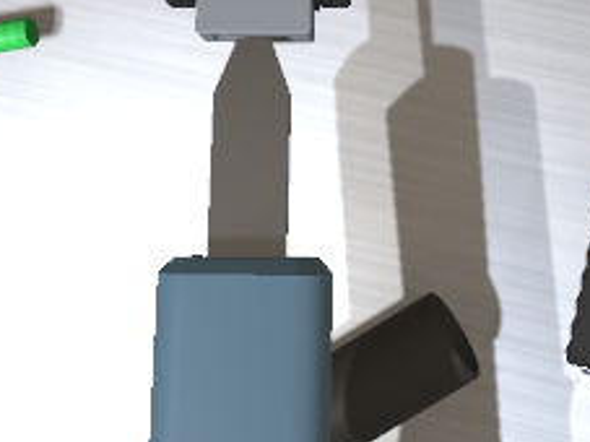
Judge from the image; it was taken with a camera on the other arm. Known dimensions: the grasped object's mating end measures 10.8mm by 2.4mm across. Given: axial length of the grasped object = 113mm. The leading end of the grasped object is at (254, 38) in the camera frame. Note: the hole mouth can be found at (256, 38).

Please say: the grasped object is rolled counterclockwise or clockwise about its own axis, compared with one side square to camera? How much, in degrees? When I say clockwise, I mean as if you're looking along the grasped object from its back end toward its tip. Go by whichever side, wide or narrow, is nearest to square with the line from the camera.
7.7° counterclockwise
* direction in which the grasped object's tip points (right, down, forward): [0.01, -0.98, 0.19]
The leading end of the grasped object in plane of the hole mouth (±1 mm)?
yes
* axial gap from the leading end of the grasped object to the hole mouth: 0.2 mm
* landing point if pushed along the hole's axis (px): (254, 37)
